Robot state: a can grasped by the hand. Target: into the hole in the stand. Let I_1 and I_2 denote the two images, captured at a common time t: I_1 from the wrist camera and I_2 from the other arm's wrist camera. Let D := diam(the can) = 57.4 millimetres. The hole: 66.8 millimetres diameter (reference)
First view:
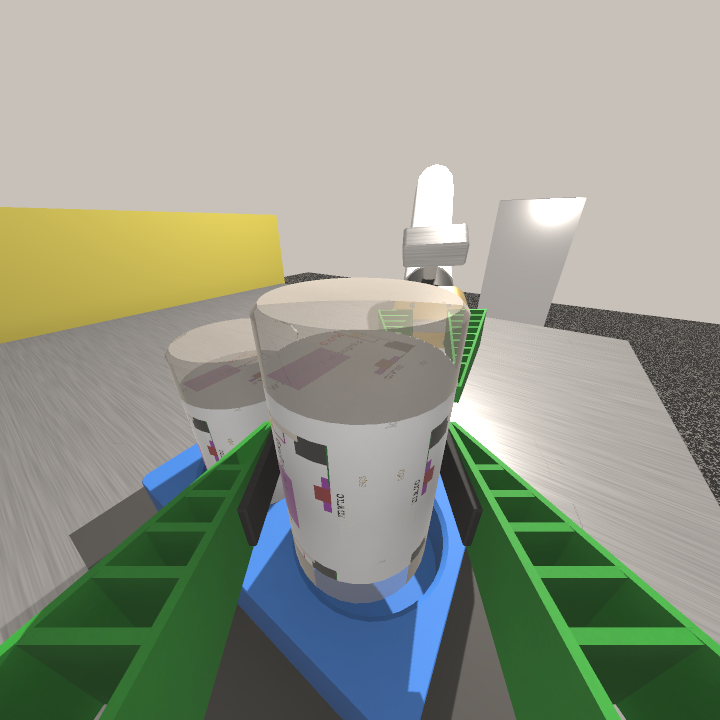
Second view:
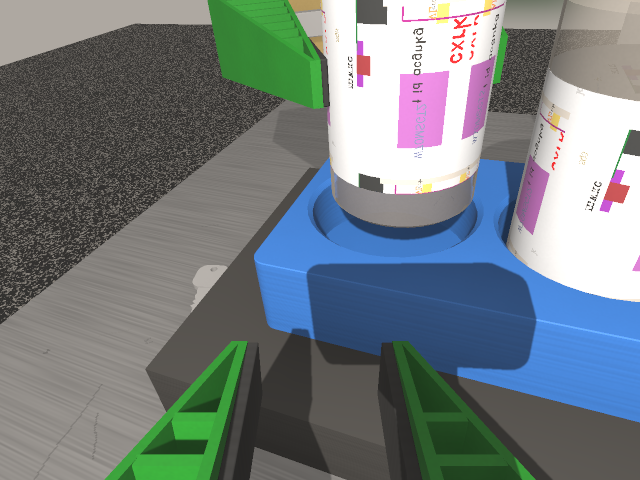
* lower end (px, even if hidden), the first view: (359, 524)
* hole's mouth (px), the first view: (369, 520)
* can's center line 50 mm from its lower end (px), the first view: (359, 441)
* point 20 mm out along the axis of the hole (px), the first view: (370, 492)
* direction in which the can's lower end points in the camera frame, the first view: [0.00, 0.89, 0.46]
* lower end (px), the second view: (400, 190)
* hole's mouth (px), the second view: (393, 202)
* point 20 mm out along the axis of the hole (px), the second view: (394, 158)
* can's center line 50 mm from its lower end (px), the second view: (407, 65)
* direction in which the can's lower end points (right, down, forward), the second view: [0.07, 0.80, 0.60]
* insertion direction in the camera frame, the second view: [0.07, 0.80, 0.60]
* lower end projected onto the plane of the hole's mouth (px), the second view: (400, 196)
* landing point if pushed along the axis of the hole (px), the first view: (359, 528)
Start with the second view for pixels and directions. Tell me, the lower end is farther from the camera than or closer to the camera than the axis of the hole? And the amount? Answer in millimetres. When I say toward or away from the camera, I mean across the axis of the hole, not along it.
farther, 4.9 mm
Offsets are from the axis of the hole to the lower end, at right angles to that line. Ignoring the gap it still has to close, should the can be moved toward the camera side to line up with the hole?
Yes
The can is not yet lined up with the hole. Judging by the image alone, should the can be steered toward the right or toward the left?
Toward the left
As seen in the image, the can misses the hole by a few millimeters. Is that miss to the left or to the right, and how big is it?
To the right, 3.0 mm
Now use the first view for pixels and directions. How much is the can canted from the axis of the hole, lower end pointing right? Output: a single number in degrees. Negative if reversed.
0.0
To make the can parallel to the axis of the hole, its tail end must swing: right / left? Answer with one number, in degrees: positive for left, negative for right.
0.0
